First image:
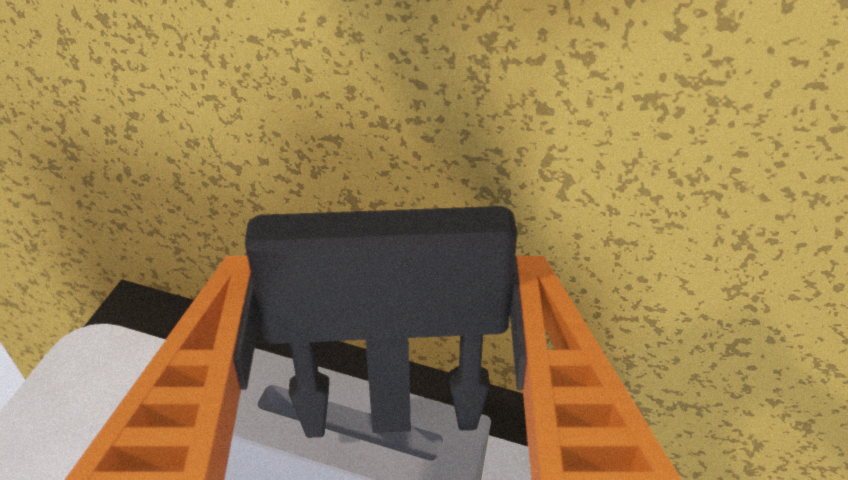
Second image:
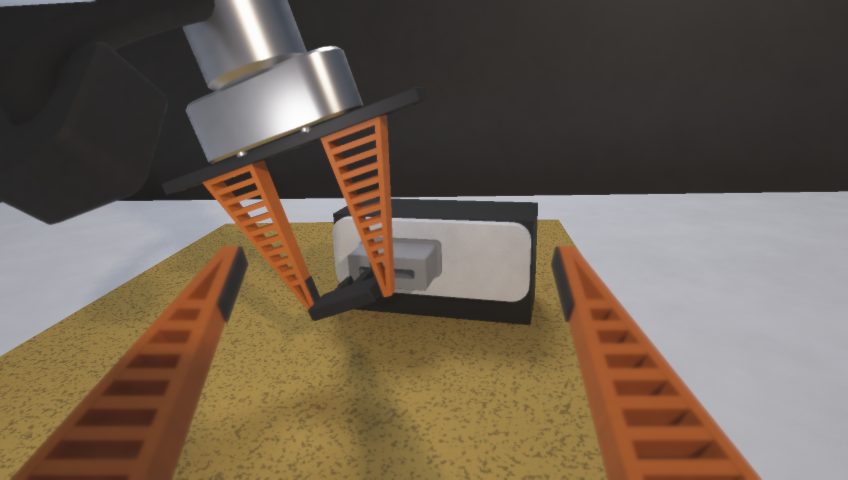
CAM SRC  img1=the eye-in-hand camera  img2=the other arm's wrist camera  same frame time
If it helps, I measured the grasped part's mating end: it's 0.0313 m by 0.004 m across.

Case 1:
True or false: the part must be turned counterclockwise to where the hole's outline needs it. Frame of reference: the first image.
False

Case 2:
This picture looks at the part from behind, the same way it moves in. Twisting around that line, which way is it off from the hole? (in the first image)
Counterclockwise.

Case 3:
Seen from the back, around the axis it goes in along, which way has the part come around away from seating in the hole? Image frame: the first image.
Counterclockwise

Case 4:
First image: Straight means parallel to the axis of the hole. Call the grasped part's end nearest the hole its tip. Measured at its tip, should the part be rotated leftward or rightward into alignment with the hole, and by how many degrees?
Leftward, 3°

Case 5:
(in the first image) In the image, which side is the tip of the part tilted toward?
Right

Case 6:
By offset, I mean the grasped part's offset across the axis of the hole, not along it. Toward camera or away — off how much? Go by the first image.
4 mm toward the camera.

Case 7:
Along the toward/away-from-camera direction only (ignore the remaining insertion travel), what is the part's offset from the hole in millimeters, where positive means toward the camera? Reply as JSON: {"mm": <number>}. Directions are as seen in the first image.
{"mm": 4}

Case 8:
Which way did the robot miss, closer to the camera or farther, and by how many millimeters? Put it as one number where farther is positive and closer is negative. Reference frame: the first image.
-4 mm

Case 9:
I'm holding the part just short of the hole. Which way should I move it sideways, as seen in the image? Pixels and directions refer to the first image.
Left.

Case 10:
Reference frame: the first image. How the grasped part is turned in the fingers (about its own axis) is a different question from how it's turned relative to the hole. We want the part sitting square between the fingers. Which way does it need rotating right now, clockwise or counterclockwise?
It needs rotating clockwise, by 3°.

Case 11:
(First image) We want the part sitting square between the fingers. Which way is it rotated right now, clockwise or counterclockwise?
Right now it's rotated counterclockwise, by 3°.
